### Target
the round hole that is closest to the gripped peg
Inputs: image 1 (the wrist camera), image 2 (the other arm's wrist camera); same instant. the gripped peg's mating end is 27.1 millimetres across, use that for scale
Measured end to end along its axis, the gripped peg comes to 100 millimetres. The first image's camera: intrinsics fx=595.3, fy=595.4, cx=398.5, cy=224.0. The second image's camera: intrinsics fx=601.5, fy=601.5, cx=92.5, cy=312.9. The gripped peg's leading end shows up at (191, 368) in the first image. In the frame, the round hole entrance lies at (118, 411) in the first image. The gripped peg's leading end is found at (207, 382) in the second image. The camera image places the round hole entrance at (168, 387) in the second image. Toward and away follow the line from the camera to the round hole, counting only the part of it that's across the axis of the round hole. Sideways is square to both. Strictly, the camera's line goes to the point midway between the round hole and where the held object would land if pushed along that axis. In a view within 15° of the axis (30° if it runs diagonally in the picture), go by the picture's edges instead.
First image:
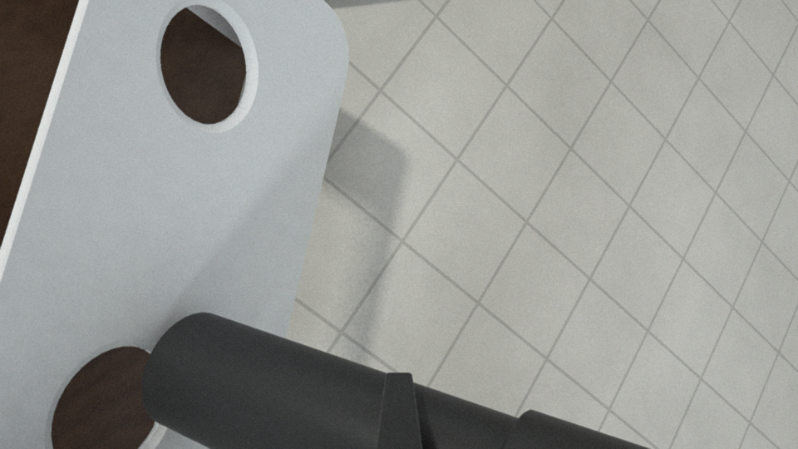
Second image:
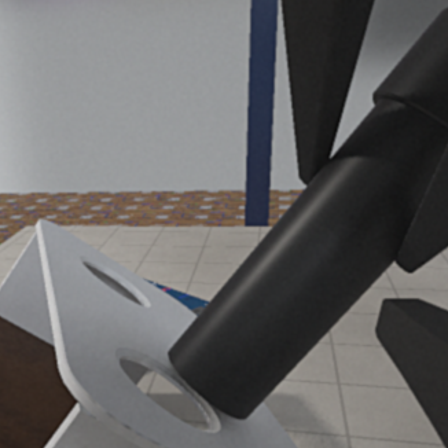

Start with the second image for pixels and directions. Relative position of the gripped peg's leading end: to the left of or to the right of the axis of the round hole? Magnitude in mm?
7.1 mm right

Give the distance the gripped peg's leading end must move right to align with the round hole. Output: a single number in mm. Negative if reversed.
-7.1

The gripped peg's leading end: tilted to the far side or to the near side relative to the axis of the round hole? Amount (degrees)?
3° to the far side

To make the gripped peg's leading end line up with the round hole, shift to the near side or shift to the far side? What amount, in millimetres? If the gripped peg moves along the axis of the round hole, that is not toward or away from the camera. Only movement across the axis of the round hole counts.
16.1 mm to the near side

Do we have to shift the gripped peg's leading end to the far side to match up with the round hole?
no

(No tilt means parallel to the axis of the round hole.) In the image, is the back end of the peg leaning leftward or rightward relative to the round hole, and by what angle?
Rightward, 3°

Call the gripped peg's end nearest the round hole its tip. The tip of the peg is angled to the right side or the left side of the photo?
It is angled to the left side.
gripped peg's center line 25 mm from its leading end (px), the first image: (271, 401)
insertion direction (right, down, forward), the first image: [-0.87, -0.10, 0.48]
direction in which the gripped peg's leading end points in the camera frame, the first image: [-0.86, -0.17, 0.47]
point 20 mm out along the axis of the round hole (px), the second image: (217, 323)
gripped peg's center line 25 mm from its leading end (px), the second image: (270, 312)
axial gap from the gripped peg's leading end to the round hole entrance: 3.4 mm
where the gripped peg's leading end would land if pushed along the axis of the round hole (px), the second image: (200, 392)
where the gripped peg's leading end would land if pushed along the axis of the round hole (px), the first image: (180, 365)

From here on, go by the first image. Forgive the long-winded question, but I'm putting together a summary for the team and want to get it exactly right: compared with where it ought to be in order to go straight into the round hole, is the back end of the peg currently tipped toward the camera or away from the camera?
Away

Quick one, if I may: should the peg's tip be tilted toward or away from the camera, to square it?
Away
